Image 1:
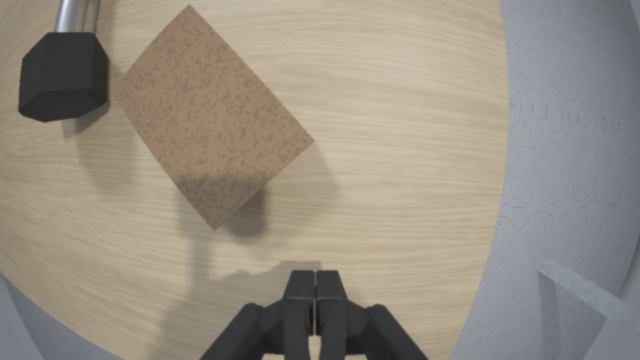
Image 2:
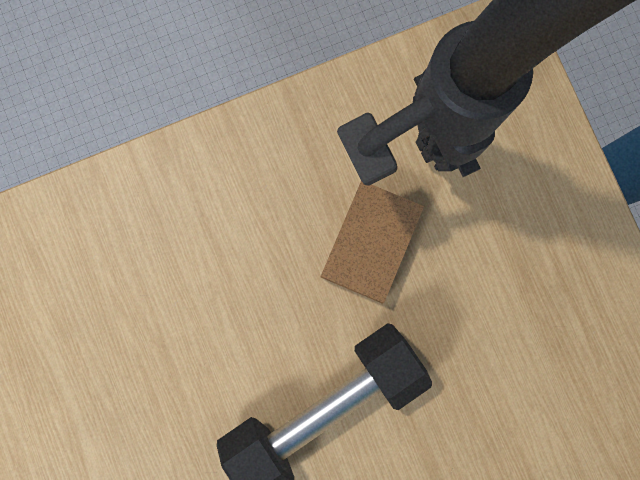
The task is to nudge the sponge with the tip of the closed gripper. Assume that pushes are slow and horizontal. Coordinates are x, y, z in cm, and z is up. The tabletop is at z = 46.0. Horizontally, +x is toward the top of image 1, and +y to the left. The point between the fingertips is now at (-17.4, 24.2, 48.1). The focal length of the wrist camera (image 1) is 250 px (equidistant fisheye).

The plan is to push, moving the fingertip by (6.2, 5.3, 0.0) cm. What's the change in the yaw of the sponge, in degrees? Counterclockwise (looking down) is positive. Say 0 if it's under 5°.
-19

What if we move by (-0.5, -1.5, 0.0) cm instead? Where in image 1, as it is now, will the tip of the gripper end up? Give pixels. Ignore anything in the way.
(346, 296)

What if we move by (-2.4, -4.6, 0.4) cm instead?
(401, 324)
